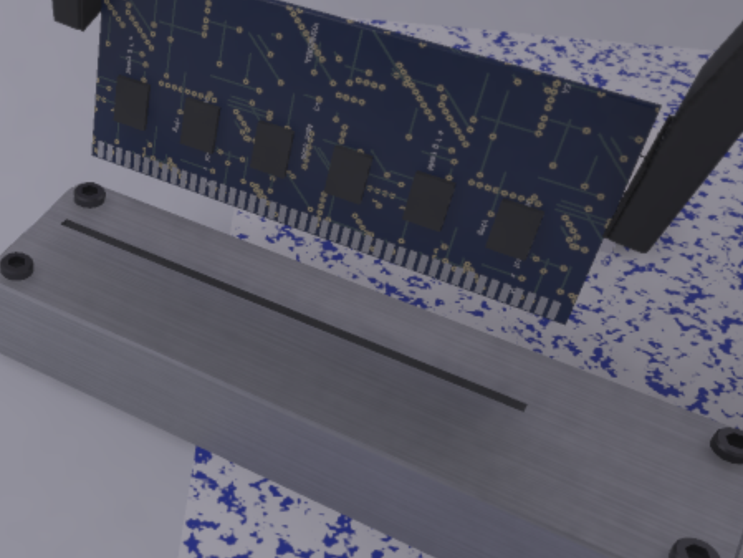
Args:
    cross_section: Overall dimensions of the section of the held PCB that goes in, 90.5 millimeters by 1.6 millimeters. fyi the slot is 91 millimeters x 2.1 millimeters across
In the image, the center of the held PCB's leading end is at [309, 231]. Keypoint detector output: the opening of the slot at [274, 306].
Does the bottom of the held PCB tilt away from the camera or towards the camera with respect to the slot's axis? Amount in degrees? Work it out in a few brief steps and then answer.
Bottom at [309, 231]
30 mm back along its center line: [343, 81]
If it were straight, that would be at [339, 86]
The difference has a component of 5.4 px away from the camera
At about 3.31 px/mm, that's 5.4 / 3.31 = 1.6 mm
Its upper end leans asin(1.6 / 30) = 3° that way, so its bottom points towards the camera
Answer: towards, 3 degrees

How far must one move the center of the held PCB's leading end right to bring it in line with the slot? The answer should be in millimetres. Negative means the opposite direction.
-3.4

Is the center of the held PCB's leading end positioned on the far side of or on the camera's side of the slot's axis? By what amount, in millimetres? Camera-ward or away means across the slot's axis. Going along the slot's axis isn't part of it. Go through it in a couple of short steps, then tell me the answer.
Bottom at [309, 231], slot at [274, 306]
Gap along the axis ≈ 10.6 mm
Pushed straight in, it lands at [299, 275]
Its miss has a component of 34.7 px away from the camera
Scale that way ≈ 3.56 px/mm
Offset = 34.7 / 3.56 = 9.7 mm
Answer: far side, 9.7 mm
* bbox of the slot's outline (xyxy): [67, 221, 517, 407]
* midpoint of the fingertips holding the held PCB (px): [336, 104]
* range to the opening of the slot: 22.2 cm
